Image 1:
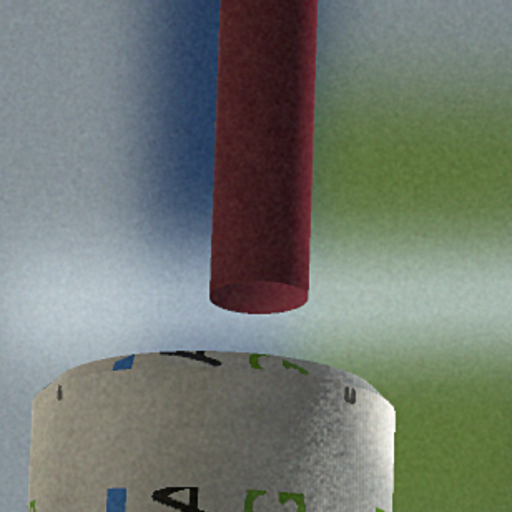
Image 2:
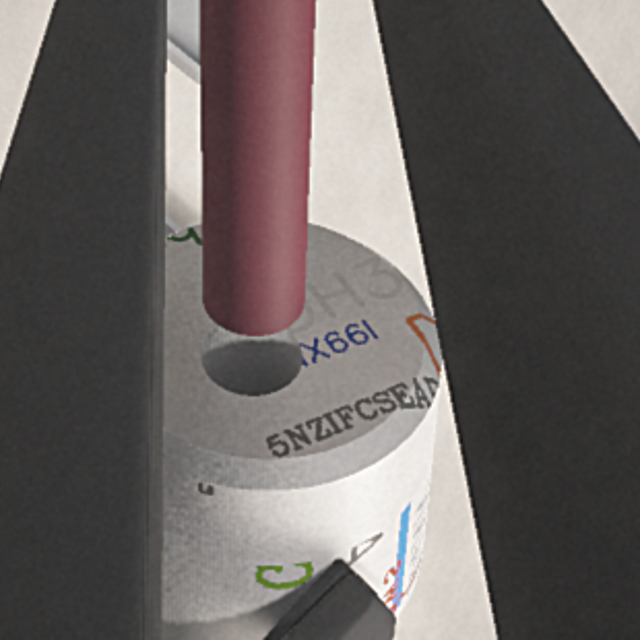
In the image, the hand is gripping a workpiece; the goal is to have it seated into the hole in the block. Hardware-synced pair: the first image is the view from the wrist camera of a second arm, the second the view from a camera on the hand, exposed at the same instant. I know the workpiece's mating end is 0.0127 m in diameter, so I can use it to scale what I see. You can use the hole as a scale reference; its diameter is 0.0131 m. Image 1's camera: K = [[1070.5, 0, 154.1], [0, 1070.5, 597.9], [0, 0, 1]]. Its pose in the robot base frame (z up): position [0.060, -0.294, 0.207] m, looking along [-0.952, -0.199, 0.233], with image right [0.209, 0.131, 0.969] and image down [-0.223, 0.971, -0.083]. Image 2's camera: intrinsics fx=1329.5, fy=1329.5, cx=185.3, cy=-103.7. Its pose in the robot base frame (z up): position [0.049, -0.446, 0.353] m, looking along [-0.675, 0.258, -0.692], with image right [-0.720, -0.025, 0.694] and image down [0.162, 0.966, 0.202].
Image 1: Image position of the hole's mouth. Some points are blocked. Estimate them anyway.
(242, 389)
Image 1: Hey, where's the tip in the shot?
(258, 298)
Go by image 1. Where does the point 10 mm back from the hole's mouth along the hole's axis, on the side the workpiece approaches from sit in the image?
(245, 313)
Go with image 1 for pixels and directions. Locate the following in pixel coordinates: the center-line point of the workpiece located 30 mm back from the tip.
(266, 70)
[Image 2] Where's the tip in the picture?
(253, 297)
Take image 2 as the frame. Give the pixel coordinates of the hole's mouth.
(251, 355)
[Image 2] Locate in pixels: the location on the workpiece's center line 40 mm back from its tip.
(257, 24)
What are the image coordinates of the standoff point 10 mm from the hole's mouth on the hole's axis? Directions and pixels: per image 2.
(252, 297)
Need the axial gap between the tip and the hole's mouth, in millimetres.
12 mm
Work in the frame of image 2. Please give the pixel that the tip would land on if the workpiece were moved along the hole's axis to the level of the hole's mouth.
(252, 366)
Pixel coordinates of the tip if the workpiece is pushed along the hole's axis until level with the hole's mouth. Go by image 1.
(255, 388)
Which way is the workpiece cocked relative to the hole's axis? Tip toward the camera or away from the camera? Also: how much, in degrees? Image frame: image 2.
0°
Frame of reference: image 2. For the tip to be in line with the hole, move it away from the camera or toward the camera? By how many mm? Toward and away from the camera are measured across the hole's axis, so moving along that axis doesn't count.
away, 2 mm
